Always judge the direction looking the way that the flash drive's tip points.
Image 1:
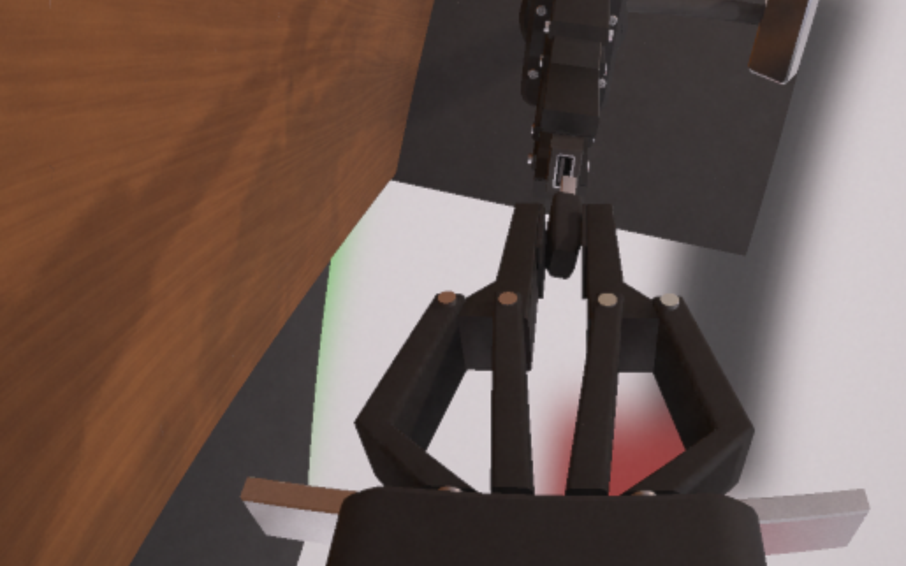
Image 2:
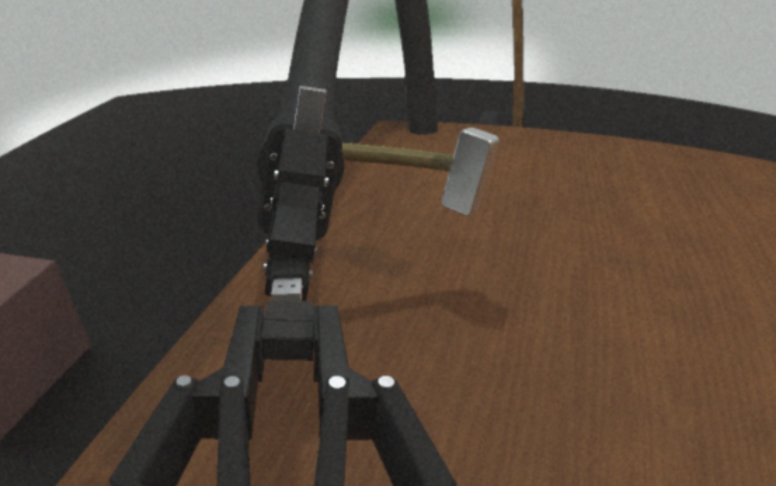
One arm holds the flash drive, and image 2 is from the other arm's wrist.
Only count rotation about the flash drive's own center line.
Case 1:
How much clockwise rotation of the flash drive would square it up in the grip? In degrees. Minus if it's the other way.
-11.7
